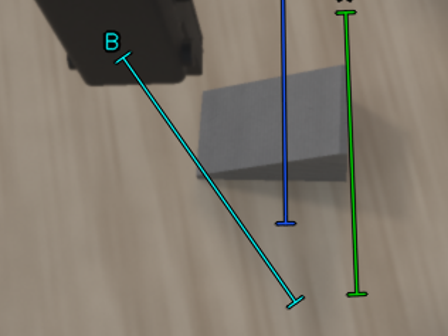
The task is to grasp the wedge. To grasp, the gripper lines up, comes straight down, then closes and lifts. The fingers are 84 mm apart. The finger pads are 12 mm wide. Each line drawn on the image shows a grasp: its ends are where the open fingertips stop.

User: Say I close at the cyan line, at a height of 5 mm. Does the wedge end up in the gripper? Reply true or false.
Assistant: false
